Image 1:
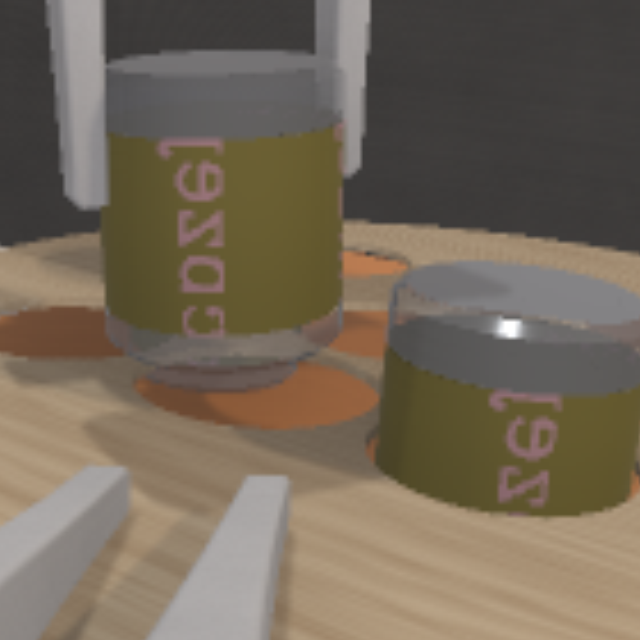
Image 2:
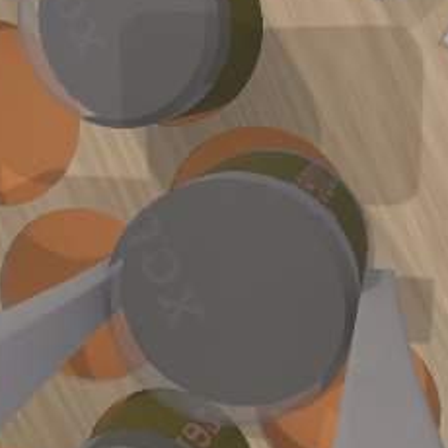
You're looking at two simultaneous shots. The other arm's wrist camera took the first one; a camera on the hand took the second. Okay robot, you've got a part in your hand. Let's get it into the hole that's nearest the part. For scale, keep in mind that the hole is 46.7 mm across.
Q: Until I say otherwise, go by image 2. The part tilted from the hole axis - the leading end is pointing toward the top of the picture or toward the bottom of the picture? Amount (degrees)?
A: 1° down
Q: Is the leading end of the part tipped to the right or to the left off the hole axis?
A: left
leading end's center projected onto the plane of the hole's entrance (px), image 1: x=222, y=383
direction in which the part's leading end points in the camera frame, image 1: [0.00, 0.93, 0.37]
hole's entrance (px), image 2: x=258, y=222
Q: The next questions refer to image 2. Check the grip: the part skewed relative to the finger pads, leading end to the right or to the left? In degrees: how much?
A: 0°
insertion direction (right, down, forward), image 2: [0.16, -0.18, 0.97]
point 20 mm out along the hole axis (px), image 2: x=233, y=243
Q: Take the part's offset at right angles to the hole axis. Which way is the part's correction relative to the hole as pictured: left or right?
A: Left
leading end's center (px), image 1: x=224, y=333
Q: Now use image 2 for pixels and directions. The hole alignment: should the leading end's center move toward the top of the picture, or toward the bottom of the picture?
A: up
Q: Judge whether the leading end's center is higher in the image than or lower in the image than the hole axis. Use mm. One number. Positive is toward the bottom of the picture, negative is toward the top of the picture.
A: +1.9
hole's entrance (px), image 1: x=257, y=382
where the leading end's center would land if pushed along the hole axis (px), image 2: x=284, y=231
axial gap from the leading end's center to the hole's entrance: 9.6 mm
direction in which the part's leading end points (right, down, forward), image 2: [0.07, -0.16, 0.99]
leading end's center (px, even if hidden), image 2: x=274, y=241
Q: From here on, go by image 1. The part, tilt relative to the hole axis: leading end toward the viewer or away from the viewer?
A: away
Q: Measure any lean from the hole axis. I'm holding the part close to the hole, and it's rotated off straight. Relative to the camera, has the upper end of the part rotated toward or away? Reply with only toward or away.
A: toward
